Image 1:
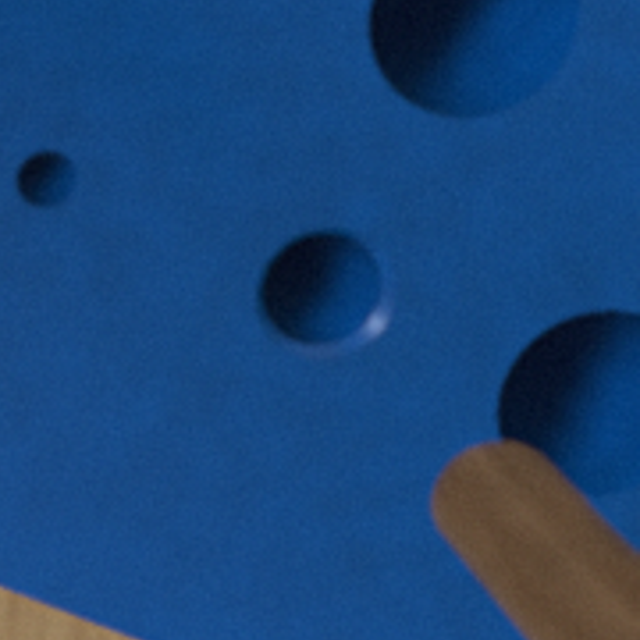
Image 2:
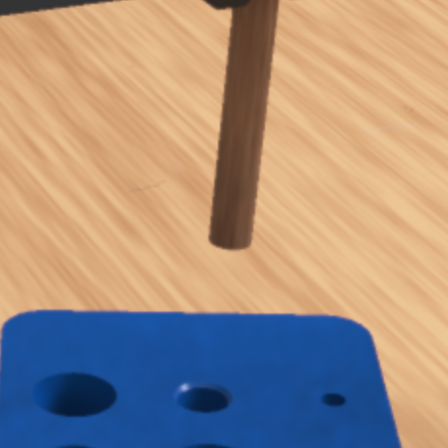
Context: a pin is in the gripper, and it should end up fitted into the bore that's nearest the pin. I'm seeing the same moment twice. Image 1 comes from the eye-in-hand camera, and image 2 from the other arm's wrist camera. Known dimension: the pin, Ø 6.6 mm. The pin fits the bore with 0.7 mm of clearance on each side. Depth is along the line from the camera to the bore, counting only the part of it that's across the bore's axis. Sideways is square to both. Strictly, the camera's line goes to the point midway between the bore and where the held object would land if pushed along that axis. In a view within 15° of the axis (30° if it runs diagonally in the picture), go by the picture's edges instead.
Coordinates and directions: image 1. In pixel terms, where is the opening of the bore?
[325, 293]
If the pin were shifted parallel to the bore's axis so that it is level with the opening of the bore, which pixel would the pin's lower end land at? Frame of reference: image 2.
[219, 395]
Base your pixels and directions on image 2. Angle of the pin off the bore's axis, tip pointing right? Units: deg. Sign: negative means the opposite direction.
-2
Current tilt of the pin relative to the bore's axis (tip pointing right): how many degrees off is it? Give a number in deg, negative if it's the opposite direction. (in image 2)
-2
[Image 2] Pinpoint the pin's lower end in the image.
[229, 240]
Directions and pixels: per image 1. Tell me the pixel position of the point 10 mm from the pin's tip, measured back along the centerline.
[590, 606]
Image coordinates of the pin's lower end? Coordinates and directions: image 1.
[496, 499]
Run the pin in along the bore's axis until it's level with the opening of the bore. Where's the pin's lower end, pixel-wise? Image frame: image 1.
[286, 284]
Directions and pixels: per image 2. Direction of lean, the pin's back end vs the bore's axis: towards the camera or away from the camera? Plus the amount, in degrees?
Away, 1°
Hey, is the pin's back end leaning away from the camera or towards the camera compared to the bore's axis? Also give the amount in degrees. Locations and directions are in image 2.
Away, 1°
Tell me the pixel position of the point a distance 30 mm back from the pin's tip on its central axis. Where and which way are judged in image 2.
[249, 59]
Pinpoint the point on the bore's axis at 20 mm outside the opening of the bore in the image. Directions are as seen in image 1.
[469, 435]
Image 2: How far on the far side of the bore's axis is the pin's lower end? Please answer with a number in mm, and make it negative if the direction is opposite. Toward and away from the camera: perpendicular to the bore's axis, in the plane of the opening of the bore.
+0.7
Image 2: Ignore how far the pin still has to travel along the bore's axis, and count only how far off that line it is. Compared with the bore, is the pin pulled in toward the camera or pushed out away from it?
Pushed out
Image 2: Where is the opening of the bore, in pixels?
[203, 397]
